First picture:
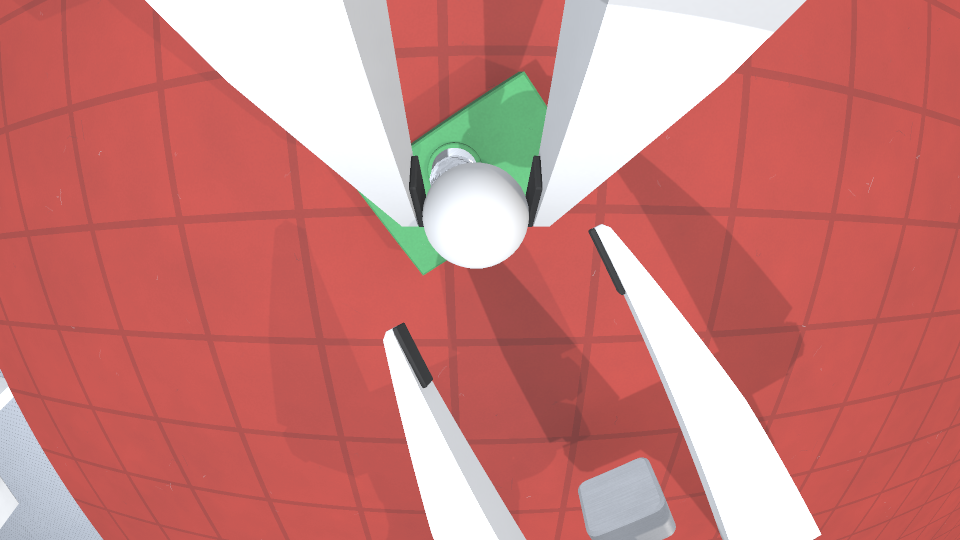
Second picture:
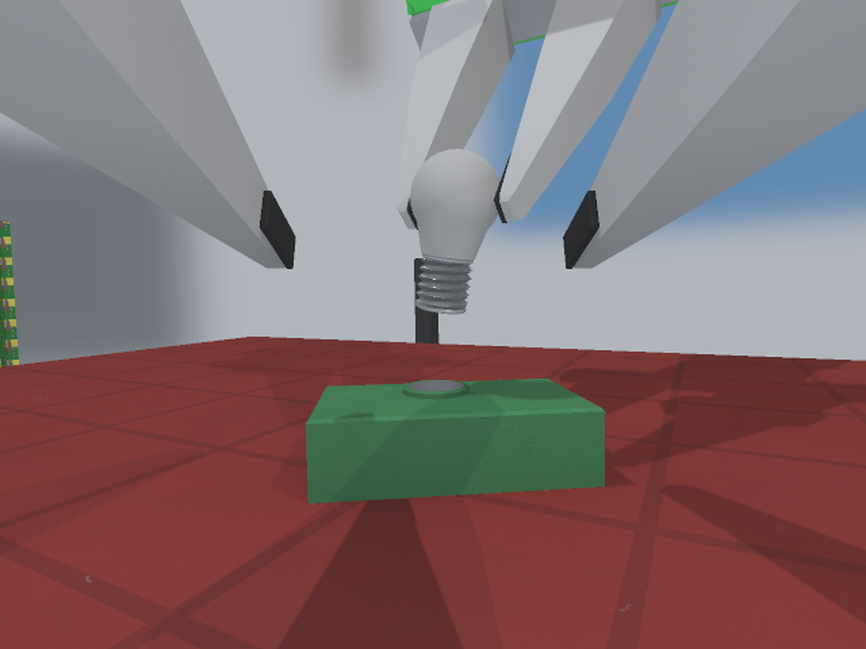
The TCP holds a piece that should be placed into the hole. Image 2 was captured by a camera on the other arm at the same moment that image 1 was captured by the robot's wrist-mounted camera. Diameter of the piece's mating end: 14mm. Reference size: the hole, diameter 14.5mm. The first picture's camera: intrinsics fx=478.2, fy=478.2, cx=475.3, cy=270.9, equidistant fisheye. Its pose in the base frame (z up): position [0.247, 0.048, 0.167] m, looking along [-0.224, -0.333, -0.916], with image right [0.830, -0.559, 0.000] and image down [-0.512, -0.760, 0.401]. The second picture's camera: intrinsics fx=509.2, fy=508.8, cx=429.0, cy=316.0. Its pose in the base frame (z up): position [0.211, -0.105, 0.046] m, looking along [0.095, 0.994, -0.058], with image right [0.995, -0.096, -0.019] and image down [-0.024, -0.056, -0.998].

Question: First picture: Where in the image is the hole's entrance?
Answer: (454, 170)
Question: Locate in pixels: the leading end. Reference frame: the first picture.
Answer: (454, 179)
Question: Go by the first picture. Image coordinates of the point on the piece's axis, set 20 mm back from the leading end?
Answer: (468, 202)
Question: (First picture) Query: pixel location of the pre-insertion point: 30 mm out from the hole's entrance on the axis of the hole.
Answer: (449, 194)
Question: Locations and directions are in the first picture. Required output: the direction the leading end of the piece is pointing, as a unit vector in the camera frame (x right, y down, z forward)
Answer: [-0.20, -0.45, 0.87]
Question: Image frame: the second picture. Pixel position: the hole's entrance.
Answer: (436, 385)
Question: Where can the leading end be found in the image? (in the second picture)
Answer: (440, 308)
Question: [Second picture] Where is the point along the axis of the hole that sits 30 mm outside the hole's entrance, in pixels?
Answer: (434, 271)
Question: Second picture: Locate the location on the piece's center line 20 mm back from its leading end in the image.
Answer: (451, 232)
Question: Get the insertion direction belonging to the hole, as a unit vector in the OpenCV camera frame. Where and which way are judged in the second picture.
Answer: [0.02, 1.00, 0.06]
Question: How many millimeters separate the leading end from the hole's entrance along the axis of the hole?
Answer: 20.2 mm
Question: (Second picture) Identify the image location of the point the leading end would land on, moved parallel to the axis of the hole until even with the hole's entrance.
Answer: (442, 384)
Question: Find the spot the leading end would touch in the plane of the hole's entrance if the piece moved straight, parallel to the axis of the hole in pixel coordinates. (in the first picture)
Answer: (457, 165)
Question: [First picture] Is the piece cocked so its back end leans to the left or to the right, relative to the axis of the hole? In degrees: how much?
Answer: 11 deg right
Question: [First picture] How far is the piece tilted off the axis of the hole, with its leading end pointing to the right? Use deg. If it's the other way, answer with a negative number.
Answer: -11
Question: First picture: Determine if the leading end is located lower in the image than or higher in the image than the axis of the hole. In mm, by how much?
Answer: 1.7 mm higher
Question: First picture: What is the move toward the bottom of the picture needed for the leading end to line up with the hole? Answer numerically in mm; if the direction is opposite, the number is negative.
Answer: 1.7
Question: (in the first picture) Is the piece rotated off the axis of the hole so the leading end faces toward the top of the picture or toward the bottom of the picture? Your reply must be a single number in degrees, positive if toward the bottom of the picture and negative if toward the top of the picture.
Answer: -3
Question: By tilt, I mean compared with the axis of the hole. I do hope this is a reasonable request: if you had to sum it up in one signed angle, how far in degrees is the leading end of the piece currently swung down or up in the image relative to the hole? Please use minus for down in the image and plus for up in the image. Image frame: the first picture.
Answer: +3°
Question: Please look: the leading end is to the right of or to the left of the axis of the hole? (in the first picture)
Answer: right
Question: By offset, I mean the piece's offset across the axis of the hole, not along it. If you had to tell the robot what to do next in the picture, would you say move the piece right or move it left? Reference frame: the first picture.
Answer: I'd say move it left.
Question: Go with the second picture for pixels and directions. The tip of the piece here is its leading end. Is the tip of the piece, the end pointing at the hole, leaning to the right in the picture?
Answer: No
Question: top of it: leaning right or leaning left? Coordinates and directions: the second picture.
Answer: right
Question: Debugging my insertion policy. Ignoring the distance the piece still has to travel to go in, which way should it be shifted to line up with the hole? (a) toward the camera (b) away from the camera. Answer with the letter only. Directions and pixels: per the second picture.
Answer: a
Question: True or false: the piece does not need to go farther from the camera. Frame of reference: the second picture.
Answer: True
